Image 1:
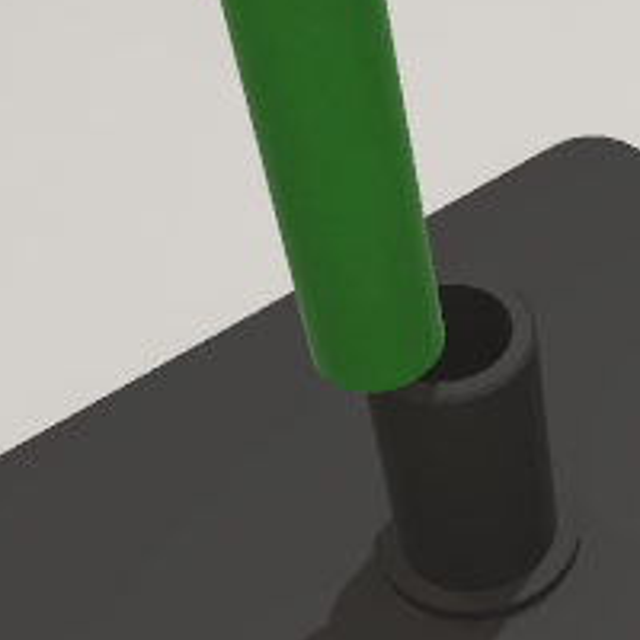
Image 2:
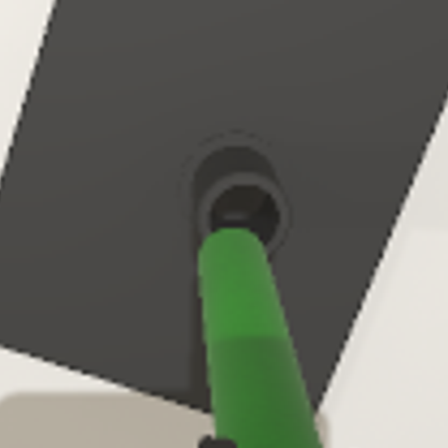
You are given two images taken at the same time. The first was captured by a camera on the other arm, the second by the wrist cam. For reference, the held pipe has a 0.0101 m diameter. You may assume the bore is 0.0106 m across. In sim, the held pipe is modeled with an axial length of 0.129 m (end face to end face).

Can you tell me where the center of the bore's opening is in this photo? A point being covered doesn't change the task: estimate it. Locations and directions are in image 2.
(243, 219)
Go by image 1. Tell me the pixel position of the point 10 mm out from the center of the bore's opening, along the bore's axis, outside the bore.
(431, 239)
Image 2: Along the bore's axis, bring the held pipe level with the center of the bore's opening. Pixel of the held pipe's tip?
(230, 255)
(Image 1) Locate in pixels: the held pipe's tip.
(377, 342)
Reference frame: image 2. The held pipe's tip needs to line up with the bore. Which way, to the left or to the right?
Right
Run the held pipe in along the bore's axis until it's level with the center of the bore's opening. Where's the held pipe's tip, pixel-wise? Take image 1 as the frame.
(383, 370)
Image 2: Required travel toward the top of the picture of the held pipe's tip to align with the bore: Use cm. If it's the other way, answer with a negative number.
0.57
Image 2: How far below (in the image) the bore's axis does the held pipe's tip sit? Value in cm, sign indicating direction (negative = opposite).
0.57
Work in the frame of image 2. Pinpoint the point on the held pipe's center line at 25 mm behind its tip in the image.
(240, 306)
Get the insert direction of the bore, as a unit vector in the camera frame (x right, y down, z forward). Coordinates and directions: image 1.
[0.07, 0.70, 0.72]
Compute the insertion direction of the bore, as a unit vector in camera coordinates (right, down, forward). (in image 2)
[0.10, -0.33, 0.94]
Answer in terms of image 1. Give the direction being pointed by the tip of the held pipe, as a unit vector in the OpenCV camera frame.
[0.08, 0.70, 0.71]
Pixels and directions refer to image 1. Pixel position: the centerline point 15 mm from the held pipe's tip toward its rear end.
(345, 193)
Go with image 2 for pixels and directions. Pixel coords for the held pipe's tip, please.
(231, 260)
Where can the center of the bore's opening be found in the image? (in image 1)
(445, 332)
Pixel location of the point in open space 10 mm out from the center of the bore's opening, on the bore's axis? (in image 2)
(248, 233)
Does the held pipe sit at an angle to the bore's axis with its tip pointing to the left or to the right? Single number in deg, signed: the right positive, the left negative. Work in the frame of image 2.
1
